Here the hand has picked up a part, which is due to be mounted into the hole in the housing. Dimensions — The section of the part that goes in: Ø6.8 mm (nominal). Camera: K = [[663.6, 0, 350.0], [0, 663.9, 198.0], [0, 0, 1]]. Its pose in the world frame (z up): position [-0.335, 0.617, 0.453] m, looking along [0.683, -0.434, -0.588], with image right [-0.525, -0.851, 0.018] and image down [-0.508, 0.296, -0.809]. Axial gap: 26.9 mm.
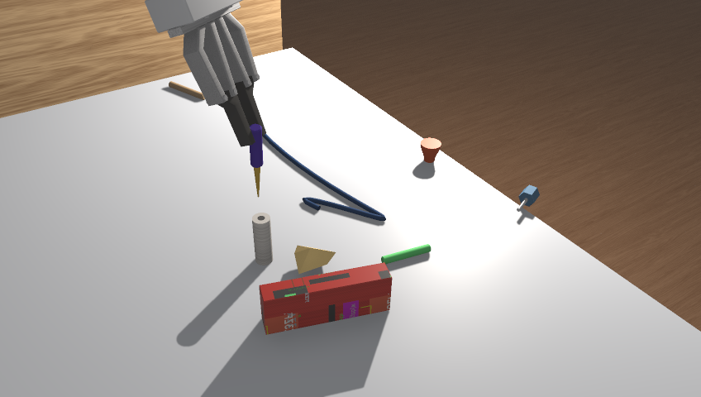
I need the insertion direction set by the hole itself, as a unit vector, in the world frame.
[0.00, 0.00, -1.00]

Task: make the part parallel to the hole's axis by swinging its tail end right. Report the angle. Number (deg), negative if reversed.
-1.3

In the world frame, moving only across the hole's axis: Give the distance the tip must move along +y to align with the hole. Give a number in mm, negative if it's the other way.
-1

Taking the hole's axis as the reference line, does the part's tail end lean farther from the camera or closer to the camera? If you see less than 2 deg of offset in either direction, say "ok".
Closer

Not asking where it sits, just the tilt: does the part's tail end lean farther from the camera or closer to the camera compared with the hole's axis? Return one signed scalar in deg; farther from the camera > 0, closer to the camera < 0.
-8.1

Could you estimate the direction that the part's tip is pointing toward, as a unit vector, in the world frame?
[0.14, -0.03, -0.99]

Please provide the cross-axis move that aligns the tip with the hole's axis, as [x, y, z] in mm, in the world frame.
[0.8, -1.5, 0.0]

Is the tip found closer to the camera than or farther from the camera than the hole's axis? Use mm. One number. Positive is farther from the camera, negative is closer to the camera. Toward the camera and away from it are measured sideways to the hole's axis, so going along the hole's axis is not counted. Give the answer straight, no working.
-1

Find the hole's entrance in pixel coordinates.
(261, 218)

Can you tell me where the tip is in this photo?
(258, 196)

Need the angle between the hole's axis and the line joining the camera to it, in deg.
52.5

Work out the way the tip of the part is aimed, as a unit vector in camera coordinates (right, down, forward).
[-0.06, 0.72, 0.69]

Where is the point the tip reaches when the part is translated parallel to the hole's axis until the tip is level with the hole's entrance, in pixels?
(260, 219)

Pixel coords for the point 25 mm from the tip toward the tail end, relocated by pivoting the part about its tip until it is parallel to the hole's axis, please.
(256, 174)

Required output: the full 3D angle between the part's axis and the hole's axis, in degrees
8.2
